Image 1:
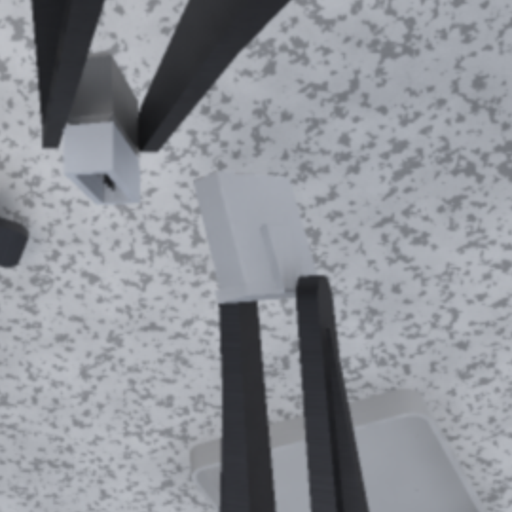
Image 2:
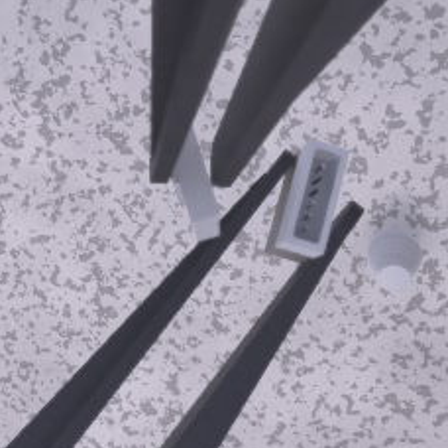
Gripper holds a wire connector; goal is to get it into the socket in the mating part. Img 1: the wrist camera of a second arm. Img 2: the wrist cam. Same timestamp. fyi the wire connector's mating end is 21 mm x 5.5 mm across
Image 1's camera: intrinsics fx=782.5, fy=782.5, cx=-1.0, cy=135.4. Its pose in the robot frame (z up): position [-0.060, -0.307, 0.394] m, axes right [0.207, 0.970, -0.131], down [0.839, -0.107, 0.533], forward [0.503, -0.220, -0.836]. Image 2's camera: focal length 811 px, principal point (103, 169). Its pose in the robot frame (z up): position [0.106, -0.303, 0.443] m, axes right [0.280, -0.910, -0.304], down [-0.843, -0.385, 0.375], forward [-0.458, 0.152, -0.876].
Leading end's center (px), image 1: (242, 178)
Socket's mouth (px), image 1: (104, 189)
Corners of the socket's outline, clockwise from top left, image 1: (74, 175), (106, 173), (130, 201), (102, 203)
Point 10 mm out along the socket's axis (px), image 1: (104, 239)
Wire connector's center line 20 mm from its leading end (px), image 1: (273, 293)
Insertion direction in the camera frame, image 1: [0.04, -0.95, 0.32]
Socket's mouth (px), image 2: (317, 195)
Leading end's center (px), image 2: (195, 194)
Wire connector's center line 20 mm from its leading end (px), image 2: (189, 167)
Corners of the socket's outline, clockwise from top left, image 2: (315, 147), (341, 155), (318, 244), (292, 236)
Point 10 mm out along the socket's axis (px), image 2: (329, 187)
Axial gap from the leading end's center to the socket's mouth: 2 mm
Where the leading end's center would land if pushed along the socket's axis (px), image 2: (194, 196)
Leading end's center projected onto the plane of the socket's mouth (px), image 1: (241, 167)
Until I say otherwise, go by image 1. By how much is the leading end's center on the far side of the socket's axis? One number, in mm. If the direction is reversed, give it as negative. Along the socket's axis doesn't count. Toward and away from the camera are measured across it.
-13
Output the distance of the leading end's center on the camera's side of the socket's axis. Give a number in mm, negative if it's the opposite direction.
13
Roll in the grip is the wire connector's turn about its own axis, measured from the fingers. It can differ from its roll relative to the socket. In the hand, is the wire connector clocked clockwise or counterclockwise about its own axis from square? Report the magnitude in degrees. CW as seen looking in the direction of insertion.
Counterclockwise, 17°
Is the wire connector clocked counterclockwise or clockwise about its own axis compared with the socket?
Counterclockwise
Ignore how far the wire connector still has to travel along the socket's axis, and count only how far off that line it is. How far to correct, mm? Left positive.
25 mm
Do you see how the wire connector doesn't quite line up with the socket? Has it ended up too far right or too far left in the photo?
It's ended up too far right.
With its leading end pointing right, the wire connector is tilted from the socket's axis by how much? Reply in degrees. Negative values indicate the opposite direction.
-11
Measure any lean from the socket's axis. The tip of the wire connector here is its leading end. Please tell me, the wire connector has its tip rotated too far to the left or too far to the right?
Too far to the left.
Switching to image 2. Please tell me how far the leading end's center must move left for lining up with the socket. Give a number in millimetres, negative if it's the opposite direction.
-28
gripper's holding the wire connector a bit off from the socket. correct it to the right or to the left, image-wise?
to the right
